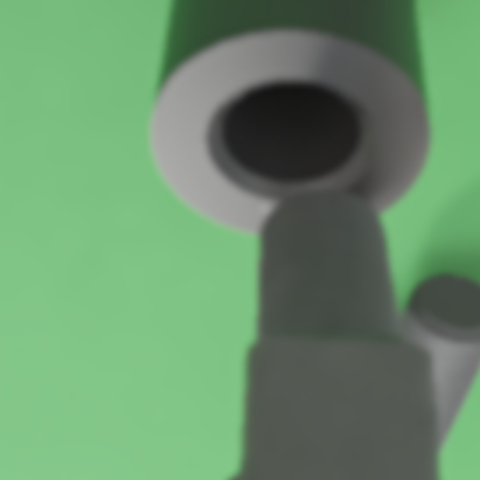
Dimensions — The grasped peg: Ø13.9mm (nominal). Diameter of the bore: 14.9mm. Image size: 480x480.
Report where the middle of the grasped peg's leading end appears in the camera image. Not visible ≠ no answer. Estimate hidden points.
[322, 236]

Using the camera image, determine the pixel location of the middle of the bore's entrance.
[291, 142]

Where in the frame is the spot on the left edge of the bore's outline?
[219, 141]

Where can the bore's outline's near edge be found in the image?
[290, 88]

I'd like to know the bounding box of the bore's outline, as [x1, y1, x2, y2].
[219, 88, 362, 193]

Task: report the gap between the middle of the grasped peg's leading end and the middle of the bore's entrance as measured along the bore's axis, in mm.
3.2 mm

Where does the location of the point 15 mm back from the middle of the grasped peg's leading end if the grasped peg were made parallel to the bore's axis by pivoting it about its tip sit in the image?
[323, 338]

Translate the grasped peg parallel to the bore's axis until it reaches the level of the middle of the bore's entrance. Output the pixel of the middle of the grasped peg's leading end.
[322, 216]

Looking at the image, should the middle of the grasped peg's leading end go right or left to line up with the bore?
left

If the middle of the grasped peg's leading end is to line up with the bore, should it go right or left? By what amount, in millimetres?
left, 3.3 mm

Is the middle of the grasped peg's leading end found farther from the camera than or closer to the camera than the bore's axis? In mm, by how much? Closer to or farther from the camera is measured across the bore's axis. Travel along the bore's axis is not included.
farther, 11.1 mm

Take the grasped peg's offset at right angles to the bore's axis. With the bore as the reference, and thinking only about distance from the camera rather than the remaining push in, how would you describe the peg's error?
Further from the camera than the target

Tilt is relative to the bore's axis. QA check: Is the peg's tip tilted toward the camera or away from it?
The tip is tilted 13.9° away from the camera.

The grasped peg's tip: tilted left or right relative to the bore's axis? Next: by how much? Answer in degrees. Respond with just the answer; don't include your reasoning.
left, 1.1°
